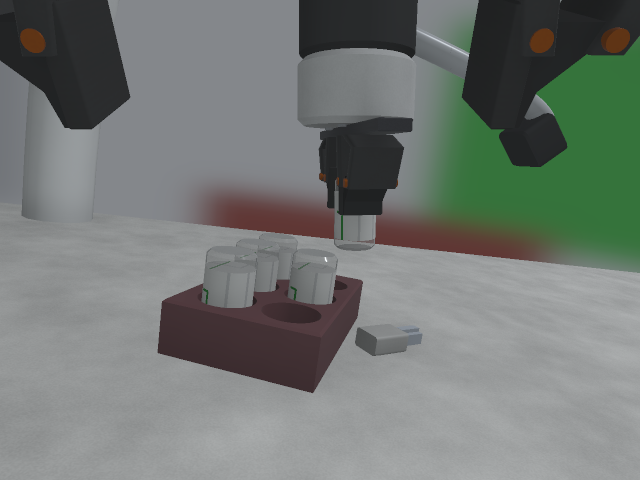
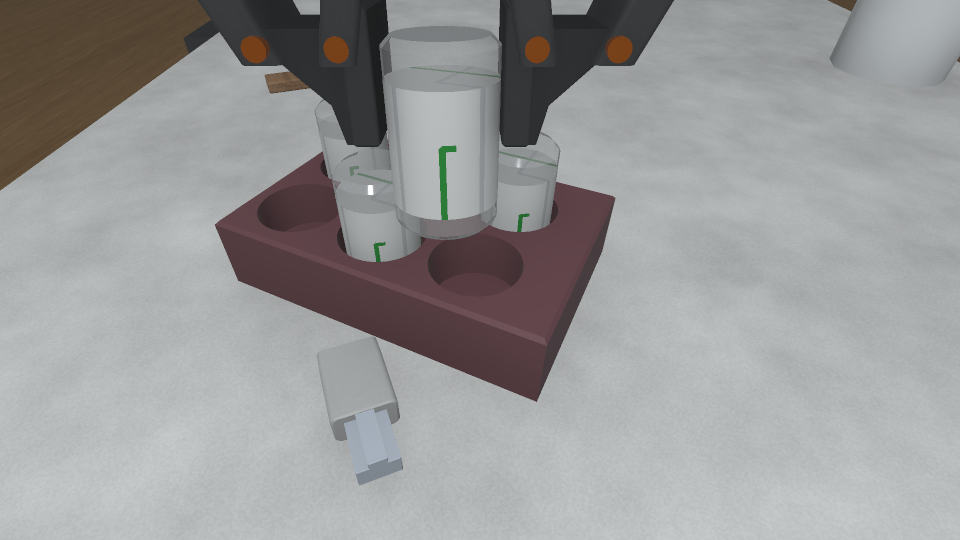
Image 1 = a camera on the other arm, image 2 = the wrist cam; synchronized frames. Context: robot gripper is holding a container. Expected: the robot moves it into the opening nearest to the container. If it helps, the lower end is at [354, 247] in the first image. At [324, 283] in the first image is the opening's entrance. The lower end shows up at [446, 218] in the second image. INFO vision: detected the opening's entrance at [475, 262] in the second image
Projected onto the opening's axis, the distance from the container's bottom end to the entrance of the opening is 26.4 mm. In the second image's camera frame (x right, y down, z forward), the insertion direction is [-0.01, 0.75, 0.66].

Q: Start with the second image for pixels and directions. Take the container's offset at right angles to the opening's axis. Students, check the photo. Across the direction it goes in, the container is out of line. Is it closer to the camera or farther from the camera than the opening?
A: Closer
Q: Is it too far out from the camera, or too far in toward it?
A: Too far in toward the camera, 13.4 mm.
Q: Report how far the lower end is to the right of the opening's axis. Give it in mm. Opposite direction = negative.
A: -8.0
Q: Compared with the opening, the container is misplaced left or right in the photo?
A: Left
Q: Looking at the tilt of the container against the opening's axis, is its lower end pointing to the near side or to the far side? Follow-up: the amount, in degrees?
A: near side, 8°
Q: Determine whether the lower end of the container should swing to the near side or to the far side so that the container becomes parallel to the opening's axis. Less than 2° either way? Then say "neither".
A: far side
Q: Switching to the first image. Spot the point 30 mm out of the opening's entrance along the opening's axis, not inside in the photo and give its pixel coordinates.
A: [331, 237]
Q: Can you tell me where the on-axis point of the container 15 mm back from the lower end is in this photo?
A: [354, 223]
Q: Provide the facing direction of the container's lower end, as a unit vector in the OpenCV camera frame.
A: [-0.01, 0.98, 0.19]
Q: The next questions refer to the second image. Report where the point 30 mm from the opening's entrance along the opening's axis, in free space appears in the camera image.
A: [477, 178]
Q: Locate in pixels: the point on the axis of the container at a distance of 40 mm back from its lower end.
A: [441, 46]
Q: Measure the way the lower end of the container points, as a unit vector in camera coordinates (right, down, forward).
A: [0.00, 0.83, 0.56]
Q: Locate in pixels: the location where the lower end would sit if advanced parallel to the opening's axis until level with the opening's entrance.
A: [448, 293]
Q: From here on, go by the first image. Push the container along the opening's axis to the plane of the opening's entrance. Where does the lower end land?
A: [348, 288]
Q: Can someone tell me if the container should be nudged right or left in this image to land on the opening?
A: It should be nudged left.
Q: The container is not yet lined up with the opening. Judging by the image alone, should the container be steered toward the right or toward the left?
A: Toward the left
